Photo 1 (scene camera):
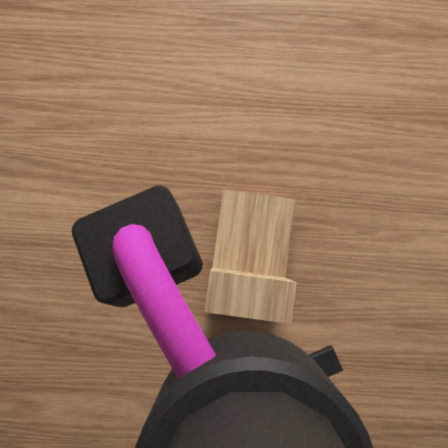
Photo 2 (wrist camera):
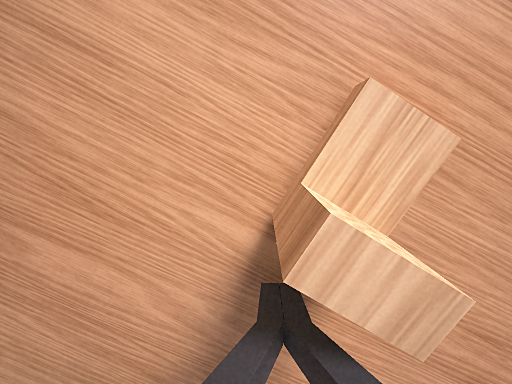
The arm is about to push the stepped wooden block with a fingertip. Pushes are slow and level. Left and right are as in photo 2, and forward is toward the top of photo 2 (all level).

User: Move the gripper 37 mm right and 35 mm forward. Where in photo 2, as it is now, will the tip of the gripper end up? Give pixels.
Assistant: (357, 227)

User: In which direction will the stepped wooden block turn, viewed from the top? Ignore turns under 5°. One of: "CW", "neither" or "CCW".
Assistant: CCW
